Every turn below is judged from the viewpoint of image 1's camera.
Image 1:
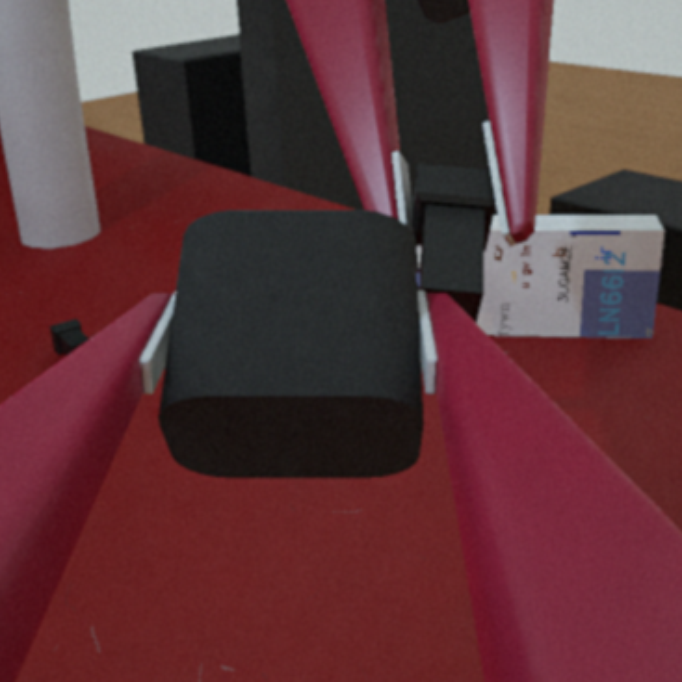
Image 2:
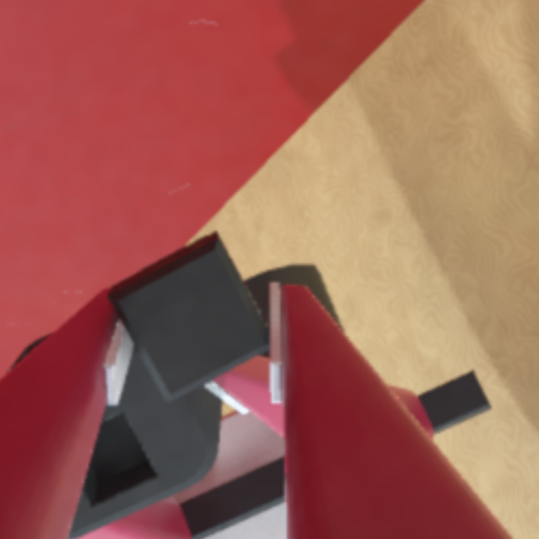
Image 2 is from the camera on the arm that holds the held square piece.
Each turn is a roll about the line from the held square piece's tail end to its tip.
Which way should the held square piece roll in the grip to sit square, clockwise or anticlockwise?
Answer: anticlockwise
